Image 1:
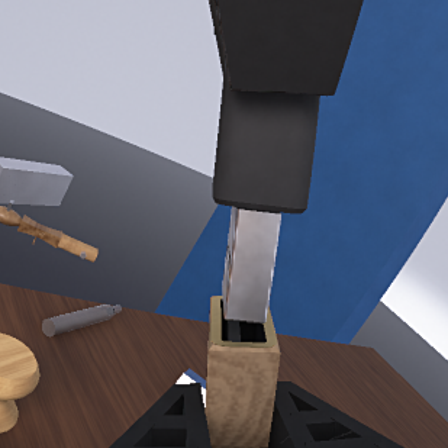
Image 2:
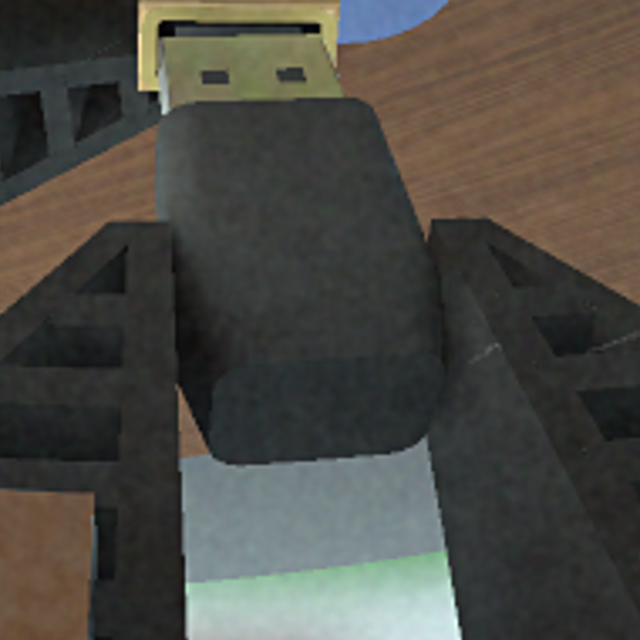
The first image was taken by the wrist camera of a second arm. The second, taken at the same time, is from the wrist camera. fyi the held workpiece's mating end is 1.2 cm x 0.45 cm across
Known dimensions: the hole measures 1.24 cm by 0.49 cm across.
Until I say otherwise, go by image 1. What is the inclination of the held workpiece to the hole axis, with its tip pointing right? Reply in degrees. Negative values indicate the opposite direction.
-4

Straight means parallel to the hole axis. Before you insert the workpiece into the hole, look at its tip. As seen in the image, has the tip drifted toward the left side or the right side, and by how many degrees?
The left side, 4 degrees

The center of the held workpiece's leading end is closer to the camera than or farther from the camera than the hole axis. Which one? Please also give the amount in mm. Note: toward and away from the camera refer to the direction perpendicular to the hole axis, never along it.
0.0 mm

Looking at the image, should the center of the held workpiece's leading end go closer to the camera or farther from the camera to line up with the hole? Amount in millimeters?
0.0 mm

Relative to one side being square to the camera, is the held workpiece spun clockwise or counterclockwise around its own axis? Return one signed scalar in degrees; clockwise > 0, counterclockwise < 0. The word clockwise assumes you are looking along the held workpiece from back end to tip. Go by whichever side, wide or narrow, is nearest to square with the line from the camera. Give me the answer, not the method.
-6

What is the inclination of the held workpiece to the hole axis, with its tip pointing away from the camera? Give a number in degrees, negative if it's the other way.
-4

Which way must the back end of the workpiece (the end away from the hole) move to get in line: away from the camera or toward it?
Toward it

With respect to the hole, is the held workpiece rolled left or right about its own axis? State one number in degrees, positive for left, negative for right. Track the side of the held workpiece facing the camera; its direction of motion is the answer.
0

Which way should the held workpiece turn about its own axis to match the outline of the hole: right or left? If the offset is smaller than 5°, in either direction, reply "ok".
ok
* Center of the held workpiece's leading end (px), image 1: (241,304)
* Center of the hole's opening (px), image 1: (241,318)
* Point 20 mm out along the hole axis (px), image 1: (251,146)
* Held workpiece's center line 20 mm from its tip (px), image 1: (263,130)
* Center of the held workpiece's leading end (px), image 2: (240,60)
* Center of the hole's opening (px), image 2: (238,50)
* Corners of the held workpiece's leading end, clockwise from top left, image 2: (159,36), (322,32), (317,83), (158,88)
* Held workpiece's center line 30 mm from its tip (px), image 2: (312,357)
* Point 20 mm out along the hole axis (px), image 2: (261,201)
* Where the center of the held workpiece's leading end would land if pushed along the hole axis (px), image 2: (238,49)
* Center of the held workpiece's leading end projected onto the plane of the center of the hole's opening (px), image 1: (240,319)

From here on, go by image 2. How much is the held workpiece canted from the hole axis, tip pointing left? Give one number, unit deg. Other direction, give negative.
3

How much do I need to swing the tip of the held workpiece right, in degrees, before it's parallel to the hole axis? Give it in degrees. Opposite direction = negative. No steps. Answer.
3
